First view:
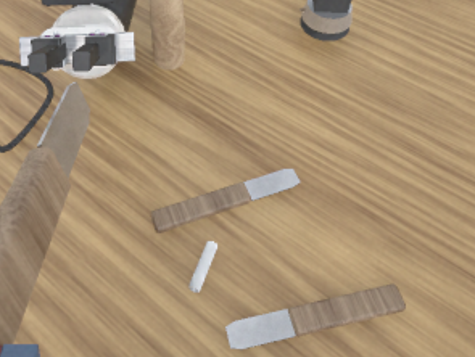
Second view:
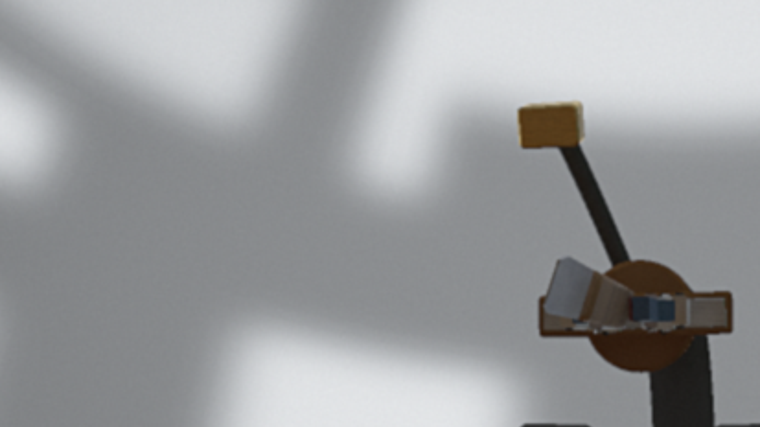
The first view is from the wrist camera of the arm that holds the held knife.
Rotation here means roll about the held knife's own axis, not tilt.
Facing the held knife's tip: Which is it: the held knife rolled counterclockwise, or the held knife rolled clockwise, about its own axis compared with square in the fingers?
Clockwise
